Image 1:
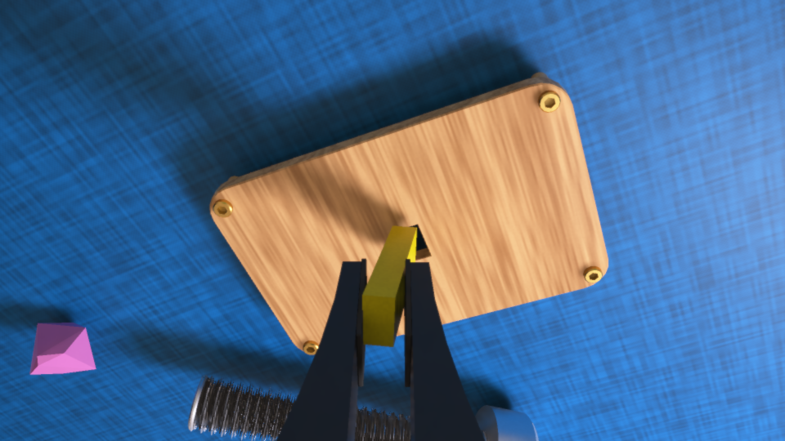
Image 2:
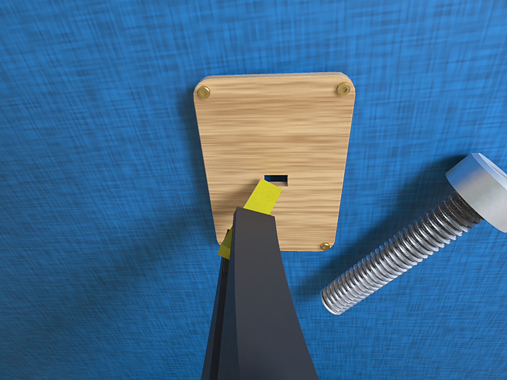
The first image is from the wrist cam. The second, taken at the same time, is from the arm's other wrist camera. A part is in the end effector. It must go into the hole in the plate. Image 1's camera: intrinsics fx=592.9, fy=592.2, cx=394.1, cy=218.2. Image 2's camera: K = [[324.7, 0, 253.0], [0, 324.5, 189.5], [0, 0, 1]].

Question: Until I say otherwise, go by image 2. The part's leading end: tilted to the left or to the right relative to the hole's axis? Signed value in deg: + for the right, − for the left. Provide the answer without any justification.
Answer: 17

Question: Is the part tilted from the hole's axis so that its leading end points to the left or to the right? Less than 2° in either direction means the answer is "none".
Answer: Right

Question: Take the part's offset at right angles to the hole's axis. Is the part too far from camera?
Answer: Yes

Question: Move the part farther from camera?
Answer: No

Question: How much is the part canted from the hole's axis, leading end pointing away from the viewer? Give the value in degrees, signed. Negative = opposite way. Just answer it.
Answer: -1

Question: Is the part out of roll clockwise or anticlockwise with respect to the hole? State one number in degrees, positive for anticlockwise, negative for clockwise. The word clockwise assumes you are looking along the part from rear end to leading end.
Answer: -21
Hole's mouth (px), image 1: (412,243)
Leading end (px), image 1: (403,245)
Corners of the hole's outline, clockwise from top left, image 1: (394,231), (417,224), (431,255), (408,262)
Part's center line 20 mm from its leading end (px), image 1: (394,272)
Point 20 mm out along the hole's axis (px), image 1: (412,287)
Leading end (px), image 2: (269,188)
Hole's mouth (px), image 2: (275,181)
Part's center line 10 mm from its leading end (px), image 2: (262,200)
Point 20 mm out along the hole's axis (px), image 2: (275,205)
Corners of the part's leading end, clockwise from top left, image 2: (261,178), (282,189), (277,198), (257,188)
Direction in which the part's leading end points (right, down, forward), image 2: [0.35, -0.57, 0.74]
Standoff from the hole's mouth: 4.3 mm
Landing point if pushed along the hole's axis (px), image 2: (269,183)
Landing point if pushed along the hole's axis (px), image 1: (404,237)

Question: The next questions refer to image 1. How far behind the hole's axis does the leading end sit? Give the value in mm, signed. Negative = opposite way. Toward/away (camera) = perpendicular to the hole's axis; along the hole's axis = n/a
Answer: -2.3

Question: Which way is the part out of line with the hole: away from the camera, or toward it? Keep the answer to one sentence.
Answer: It is out of line toward the camera.
